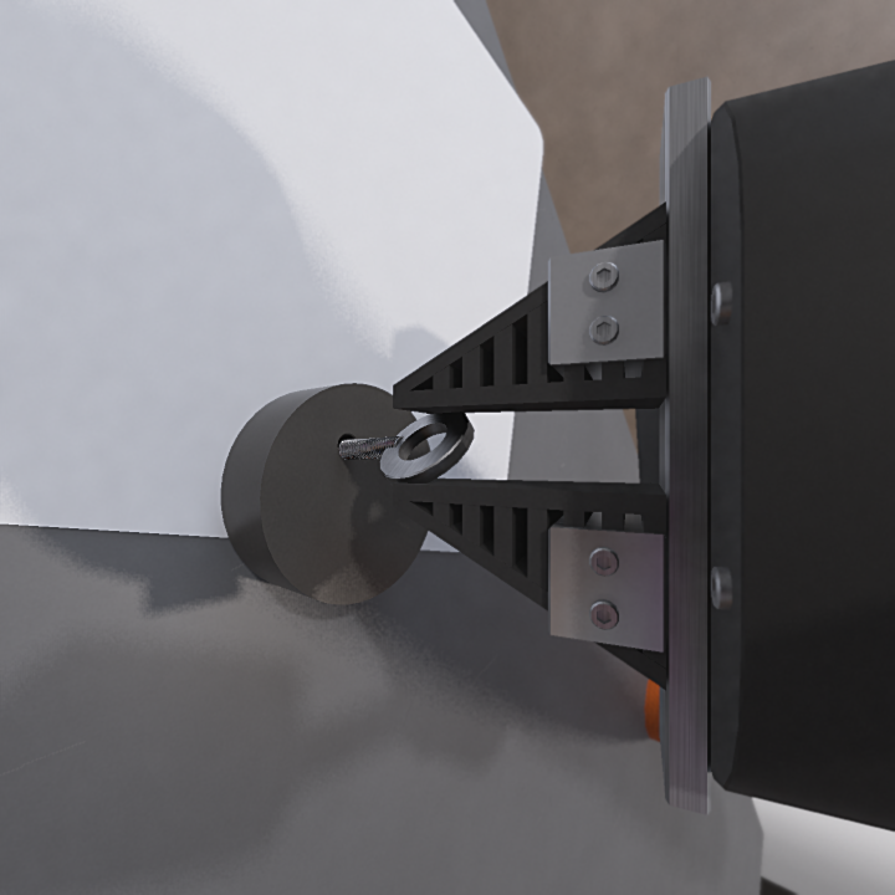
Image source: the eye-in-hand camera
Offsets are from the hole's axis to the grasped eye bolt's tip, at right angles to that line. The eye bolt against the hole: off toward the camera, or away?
toward the camera
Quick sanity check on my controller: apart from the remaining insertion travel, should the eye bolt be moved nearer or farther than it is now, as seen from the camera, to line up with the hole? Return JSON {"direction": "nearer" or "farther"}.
{"direction": "farther"}
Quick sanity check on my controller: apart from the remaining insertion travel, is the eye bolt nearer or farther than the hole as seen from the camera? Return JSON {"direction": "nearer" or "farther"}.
{"direction": "nearer"}
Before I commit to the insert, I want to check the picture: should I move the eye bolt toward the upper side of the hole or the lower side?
Move it toward the upper side in the picture.
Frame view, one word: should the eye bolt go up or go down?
up
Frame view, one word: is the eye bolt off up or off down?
down
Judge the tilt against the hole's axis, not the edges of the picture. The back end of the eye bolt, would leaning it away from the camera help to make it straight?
Yes
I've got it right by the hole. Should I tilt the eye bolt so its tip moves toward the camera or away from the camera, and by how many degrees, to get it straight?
Tip toward the camera, 2.6°
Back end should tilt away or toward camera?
away
